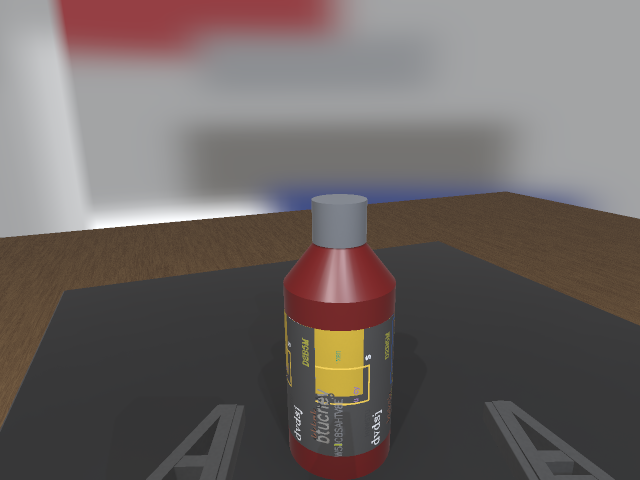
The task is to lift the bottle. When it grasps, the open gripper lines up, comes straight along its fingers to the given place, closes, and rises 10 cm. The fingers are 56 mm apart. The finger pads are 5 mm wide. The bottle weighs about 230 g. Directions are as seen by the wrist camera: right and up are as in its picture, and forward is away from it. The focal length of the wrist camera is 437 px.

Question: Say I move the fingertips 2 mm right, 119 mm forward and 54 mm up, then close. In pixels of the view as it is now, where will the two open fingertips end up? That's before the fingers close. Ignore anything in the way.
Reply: (289, 213) and (399, 211)

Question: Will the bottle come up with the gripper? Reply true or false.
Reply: true

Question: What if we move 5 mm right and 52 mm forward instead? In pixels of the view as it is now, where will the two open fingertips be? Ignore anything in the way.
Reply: (283, 355) and (441, 353)

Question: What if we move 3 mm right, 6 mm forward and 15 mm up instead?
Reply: (260, 343) and (484, 340)
